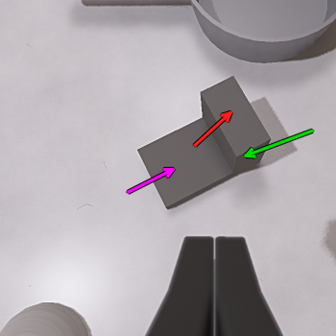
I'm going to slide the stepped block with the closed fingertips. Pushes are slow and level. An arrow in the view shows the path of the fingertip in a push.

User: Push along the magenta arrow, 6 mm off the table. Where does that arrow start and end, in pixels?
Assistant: From (128, 192) to (172, 169)

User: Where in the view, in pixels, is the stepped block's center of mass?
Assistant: (215, 142)

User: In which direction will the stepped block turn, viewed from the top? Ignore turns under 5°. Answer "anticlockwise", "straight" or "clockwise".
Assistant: straight
